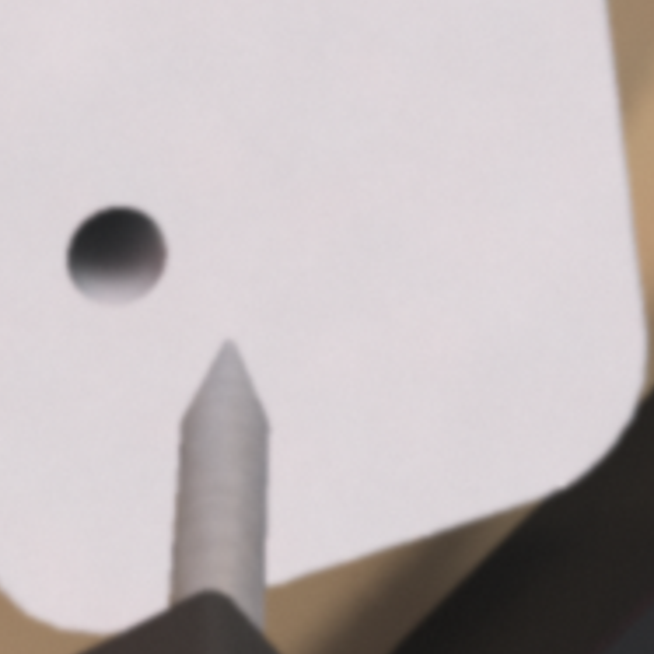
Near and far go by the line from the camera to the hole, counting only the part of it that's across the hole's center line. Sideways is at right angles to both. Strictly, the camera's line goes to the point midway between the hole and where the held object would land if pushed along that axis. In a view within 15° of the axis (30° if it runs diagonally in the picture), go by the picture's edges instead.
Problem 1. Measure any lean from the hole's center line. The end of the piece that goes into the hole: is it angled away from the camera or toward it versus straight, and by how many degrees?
Toward the camera, 7°

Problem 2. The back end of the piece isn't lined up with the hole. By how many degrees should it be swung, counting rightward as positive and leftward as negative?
+20°

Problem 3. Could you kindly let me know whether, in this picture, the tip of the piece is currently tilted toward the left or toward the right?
The tip is tilted toward the right.

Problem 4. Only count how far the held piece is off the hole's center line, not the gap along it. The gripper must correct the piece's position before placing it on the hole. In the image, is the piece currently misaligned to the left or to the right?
To the right

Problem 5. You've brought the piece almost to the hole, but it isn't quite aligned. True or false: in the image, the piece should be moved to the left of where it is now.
True
